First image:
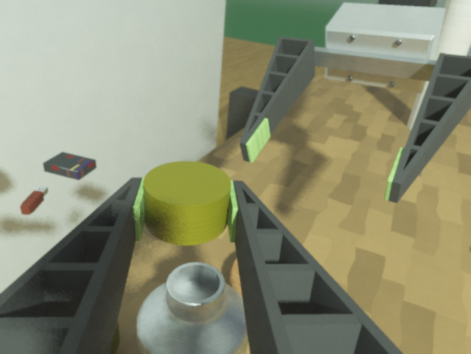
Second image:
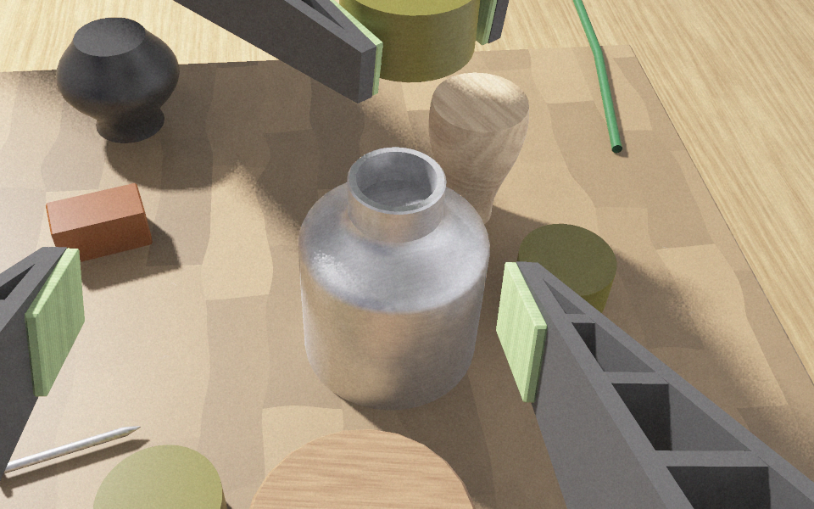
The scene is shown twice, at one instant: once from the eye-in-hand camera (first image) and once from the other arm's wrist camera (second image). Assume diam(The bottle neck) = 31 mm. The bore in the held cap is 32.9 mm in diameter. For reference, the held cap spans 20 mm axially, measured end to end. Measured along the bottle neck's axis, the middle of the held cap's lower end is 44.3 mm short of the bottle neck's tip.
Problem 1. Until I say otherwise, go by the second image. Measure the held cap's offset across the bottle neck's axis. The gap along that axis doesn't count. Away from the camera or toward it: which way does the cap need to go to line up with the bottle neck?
toward

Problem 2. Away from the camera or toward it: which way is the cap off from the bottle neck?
away
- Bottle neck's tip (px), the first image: x=196, y=281
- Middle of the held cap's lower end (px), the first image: x=186, y=219
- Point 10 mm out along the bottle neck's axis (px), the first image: x=196, y=267
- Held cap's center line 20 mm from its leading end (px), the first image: x=187, y=181
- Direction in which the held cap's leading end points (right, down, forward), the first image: [-0.09, 0.87, 0.49]
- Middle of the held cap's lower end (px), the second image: x=407, y=42
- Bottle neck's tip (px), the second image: x=396, y=178
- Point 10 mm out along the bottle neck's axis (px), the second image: x=397, y=153
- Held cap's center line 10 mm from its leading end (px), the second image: x=408, y=11
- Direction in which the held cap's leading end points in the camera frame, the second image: [-0.04, 0.68, 0.73]
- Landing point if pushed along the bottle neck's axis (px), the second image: x=401, y=162
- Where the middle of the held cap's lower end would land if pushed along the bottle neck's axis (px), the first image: x=184, y=288
